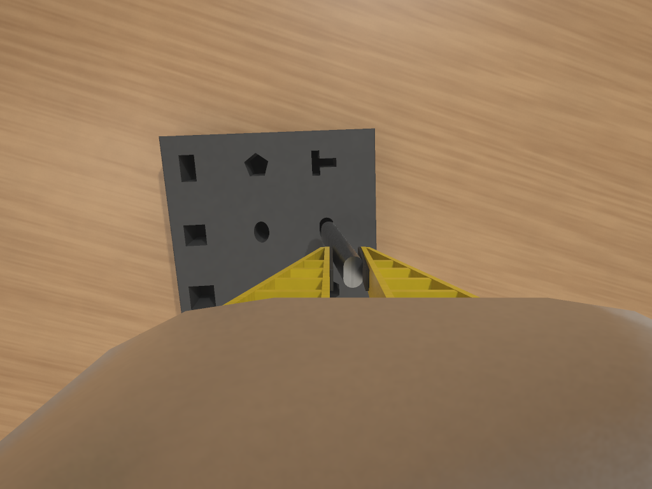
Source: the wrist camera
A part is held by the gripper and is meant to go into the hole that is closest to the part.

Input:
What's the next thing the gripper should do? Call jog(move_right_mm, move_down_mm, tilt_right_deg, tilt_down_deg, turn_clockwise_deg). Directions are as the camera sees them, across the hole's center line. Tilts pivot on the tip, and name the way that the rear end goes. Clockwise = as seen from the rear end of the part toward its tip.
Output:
jog(0.0, 0.7, -5, -3, -2)
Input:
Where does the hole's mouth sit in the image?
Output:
x=326, y=228
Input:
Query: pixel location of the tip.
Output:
x=328, y=233
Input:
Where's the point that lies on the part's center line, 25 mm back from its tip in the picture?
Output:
x=337, y=247
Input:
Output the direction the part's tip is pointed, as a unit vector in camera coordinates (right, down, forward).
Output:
[-0.15, -0.26, 0.95]
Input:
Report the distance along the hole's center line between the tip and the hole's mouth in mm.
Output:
Hard to tell from nearly end-on: roughly 9 to 30 mm. A look from the side would settle it.
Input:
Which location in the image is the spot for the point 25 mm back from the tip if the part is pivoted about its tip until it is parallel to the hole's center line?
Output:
x=332, y=245
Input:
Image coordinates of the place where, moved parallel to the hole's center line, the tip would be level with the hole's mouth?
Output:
x=326, y=227
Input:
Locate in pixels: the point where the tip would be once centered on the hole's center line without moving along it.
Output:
x=328, y=234
